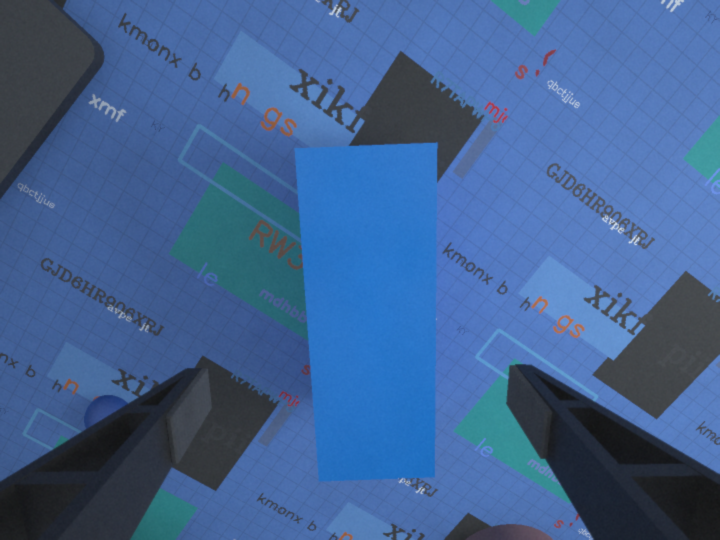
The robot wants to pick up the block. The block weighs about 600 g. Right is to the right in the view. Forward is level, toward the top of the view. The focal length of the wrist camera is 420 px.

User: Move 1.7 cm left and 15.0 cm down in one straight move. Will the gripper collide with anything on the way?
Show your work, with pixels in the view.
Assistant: Path of the gripper's tip: (359, 386) to (330, 262)
Height above the table: 14.7 cm to -0.2 cm
After 7.5 cm, a finger hits the block at (433, 287).
Answer: Yes.

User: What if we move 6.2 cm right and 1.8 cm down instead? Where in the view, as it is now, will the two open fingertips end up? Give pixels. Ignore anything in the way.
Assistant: (429, 357) and (686, 355)

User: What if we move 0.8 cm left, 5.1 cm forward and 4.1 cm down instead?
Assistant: (216, 187) and (454, 185)

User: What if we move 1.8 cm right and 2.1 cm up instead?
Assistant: (260, 437) and (623, 433)

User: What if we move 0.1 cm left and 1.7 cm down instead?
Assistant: (225, 358) and (483, 355)

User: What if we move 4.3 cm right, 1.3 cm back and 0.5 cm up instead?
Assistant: (369, 440) and (668, 436)

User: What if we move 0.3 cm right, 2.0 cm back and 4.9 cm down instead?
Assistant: (265, 368) and (468, 365)
